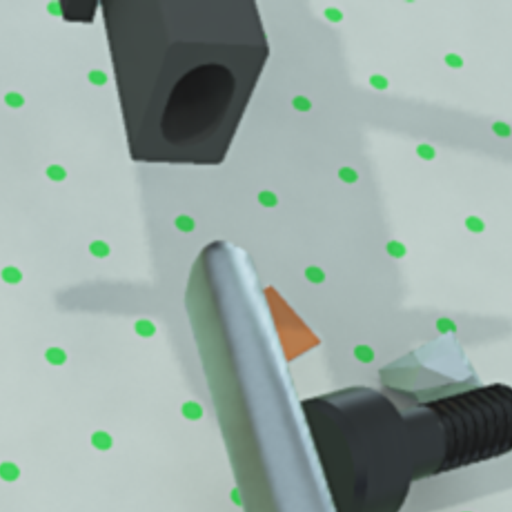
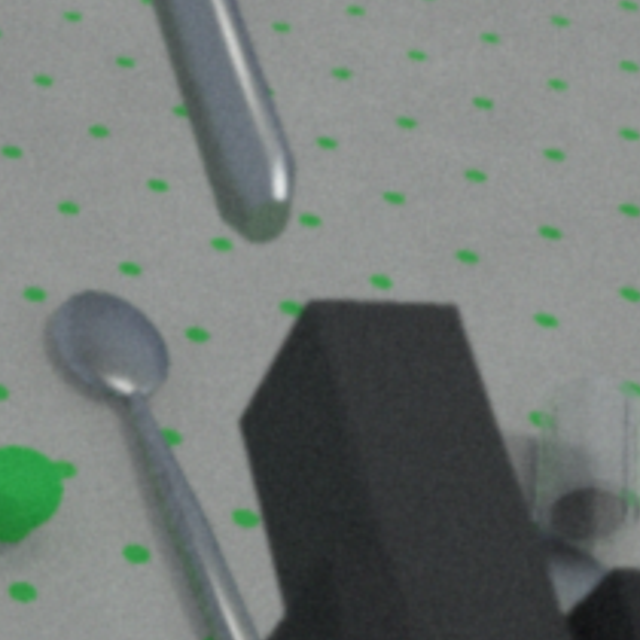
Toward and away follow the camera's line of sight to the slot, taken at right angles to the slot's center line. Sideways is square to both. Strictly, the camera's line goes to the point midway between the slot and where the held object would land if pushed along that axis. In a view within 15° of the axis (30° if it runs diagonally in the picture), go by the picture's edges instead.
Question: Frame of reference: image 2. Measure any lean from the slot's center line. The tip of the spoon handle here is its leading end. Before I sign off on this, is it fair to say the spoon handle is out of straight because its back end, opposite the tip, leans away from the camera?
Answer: No
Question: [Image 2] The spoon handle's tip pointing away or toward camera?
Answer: away
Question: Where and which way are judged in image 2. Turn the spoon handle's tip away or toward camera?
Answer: toward
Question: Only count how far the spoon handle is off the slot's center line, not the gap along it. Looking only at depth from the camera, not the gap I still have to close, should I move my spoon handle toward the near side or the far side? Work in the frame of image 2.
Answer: Toward the near side.
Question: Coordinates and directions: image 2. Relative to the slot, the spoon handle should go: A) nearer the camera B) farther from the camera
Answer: A
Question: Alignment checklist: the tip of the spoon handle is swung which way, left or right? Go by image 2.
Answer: right
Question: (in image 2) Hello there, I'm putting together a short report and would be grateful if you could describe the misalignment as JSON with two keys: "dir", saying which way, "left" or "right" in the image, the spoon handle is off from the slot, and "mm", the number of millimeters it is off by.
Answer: {"dir": "left", "mm": 3}
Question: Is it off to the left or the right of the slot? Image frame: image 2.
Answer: left
